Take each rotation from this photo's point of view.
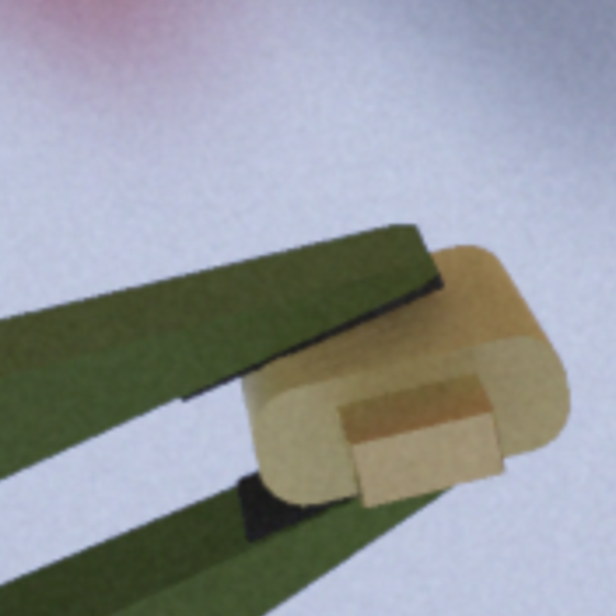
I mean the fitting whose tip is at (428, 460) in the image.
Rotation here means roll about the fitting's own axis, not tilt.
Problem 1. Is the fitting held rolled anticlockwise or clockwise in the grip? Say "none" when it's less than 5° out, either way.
Clockwise
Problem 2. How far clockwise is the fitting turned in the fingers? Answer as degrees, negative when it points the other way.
11.4
